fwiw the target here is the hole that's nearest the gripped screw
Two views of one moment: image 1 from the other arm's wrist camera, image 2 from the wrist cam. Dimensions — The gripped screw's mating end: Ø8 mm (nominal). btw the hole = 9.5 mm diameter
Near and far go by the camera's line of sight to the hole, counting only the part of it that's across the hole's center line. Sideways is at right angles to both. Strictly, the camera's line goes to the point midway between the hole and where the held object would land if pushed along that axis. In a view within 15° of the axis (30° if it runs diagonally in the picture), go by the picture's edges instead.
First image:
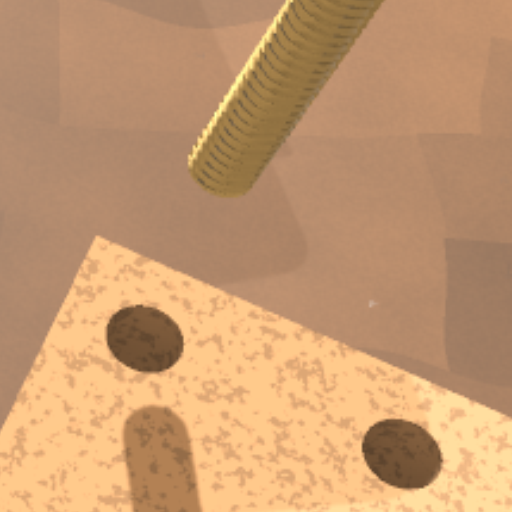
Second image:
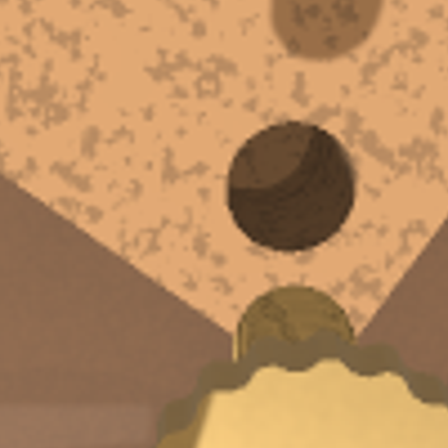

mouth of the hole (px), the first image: (144,338)
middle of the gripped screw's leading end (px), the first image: (220,170)
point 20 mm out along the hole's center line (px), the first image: (197,245)
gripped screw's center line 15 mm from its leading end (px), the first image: (279,82)
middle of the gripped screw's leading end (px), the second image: (293,341)
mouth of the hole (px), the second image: (291,187)
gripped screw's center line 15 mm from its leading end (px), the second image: (299,395)
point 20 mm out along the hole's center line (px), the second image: (324,236)
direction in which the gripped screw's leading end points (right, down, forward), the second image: [0.09, -0.30, 0.95]
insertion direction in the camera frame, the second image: [0.01, -0.29, 0.96]
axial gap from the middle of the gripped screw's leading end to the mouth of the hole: 25 mm
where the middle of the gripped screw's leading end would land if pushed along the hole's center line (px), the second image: (254,269)
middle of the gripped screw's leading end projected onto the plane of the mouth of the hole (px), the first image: (151,294)

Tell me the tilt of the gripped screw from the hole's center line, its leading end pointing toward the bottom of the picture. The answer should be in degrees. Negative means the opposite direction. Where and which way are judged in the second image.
-1

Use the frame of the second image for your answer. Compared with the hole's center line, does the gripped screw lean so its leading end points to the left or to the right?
right

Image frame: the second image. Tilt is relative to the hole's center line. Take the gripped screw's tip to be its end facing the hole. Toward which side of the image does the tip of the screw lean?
Right

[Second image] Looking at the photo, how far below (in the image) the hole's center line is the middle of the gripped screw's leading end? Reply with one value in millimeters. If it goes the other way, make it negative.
6

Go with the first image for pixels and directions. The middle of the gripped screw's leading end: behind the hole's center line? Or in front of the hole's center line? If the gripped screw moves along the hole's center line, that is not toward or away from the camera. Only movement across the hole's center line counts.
behind
